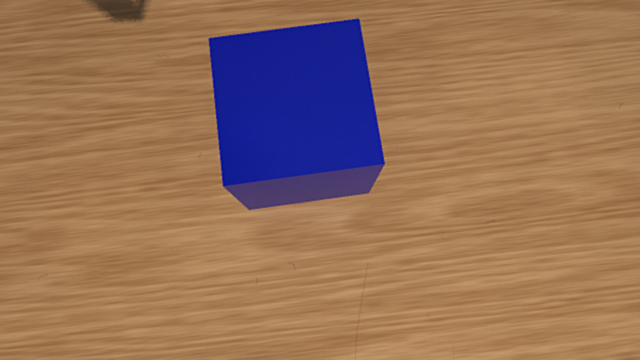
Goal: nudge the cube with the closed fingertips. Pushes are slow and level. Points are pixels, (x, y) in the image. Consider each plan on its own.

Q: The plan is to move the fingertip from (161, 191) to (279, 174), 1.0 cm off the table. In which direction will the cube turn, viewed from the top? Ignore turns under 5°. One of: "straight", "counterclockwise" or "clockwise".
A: counterclockwise

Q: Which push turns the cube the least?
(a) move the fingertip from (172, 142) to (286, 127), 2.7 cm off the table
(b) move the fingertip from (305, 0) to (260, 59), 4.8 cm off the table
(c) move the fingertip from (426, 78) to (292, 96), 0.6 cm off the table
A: (a)

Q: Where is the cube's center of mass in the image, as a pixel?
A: (298, 124)
